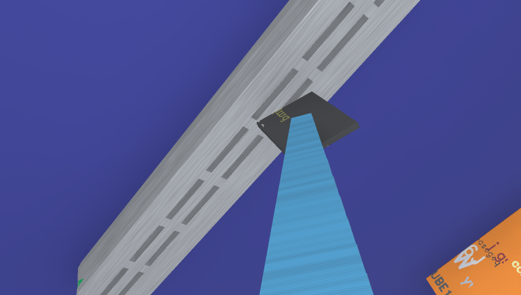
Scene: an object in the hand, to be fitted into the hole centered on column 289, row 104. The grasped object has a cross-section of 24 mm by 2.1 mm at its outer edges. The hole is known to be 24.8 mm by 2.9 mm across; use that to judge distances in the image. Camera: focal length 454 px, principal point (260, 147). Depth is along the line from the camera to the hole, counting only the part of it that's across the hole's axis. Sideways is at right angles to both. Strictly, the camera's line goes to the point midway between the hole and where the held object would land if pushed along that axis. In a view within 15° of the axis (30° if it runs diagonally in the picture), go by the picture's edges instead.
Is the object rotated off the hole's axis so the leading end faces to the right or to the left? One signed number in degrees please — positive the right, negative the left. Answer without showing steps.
-11

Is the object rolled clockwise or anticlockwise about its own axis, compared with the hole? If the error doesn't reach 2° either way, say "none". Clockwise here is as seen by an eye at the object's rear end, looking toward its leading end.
clockwise

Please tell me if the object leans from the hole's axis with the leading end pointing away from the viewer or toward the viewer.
away

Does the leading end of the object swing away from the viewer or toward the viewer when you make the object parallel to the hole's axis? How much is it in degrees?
toward, 7°

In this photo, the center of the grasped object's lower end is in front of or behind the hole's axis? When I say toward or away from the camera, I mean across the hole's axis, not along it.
in front

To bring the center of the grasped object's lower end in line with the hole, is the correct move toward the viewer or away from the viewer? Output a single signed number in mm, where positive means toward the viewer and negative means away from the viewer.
-4.2
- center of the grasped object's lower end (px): (285, 108)
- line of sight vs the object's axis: 32°
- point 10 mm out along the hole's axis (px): (297, 118)
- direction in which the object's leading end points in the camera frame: [-0.36, -0.41, 0.84]
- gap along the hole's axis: 6.6 mm
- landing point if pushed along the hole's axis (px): (279, 99)
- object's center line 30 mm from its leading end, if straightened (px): (312, 159)
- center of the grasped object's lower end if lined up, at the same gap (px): (294, 113)
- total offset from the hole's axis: 4.8 mm
